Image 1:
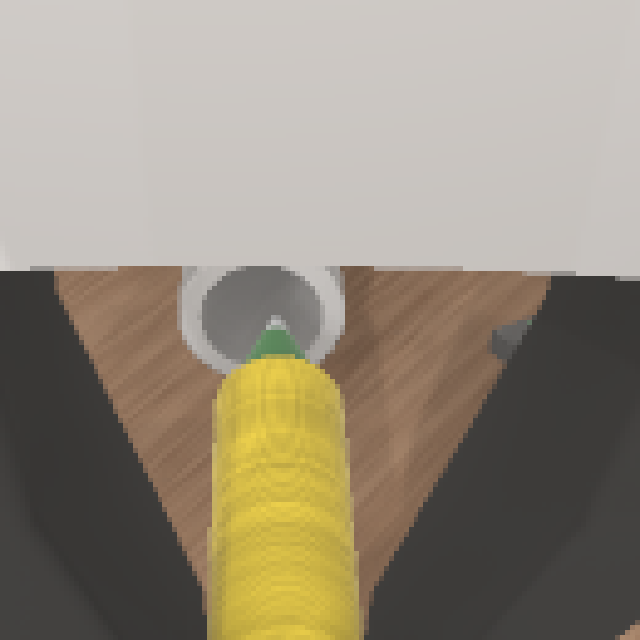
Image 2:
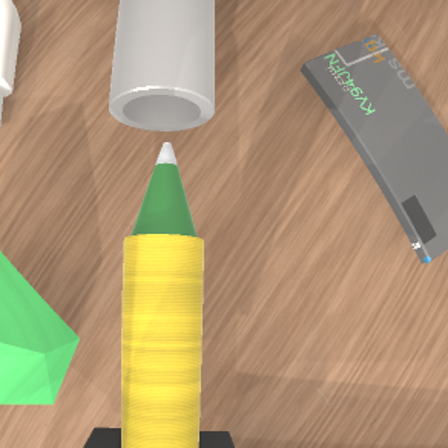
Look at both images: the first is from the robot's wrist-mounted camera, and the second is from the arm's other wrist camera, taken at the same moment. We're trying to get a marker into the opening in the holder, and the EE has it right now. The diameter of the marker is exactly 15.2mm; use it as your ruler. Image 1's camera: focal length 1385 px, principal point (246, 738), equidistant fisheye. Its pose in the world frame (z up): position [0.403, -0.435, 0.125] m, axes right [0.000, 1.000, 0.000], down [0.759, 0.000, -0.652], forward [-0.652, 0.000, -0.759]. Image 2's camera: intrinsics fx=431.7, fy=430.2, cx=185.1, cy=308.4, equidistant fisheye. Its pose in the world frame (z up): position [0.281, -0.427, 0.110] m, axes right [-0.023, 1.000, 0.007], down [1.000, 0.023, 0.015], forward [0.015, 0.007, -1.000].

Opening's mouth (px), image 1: (261, 317)
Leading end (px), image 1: (275, 322)
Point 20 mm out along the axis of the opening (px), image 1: (263, 400)
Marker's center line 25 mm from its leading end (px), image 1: (279, 436)
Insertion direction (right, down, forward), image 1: [0.00, -0.76, 0.65]
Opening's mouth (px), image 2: (161, 112)
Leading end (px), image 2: (167, 143)
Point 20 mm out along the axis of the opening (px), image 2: (158, 200)
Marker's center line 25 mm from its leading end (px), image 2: (163, 268)
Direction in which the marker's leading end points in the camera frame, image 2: [0.02, -1.00, -0.01]
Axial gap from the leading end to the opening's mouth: 9 mm
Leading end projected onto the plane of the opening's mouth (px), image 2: (168, 101)
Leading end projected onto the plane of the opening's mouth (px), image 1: (274, 285)
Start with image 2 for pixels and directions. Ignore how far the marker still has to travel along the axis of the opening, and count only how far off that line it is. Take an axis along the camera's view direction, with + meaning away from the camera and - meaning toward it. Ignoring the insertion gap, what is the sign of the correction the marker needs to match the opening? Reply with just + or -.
+
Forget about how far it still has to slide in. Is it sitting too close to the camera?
Yes
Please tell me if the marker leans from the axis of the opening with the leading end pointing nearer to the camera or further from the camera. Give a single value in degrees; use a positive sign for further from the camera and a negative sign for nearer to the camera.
0
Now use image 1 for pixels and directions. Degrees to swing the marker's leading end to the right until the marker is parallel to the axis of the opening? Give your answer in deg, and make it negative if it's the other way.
0
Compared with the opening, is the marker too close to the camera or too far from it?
Too close
